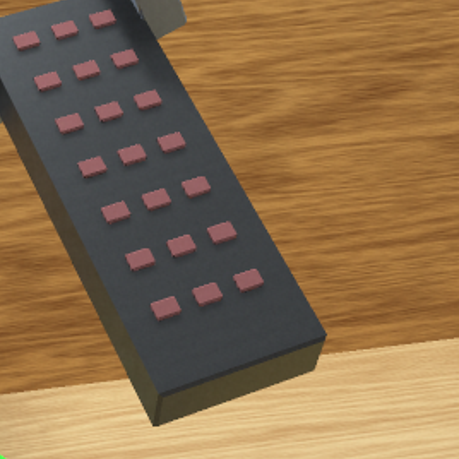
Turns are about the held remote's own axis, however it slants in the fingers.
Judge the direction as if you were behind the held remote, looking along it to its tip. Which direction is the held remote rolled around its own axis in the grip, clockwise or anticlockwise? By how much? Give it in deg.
19 deg anticlockwise
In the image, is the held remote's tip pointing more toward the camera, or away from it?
Toward
